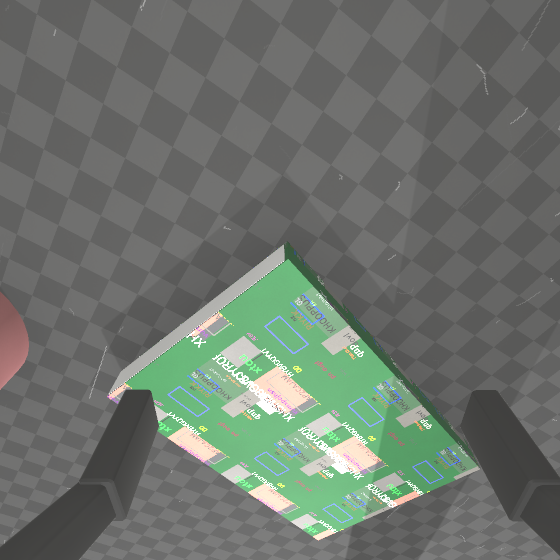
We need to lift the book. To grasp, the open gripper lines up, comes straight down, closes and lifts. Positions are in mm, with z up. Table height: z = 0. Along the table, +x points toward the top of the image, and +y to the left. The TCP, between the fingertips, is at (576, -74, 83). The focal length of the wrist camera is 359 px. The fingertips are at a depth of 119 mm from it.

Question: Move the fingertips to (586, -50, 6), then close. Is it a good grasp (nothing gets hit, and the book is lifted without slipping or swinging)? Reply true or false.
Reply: false

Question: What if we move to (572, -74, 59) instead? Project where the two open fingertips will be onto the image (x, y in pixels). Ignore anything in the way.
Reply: (175, 367) and (434, 367)

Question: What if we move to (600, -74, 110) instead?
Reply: (103, 427) and (543, 428)

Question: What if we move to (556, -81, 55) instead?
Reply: (199, 389) and (440, 389)

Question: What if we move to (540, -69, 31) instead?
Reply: (188, 377) and (390, 378)
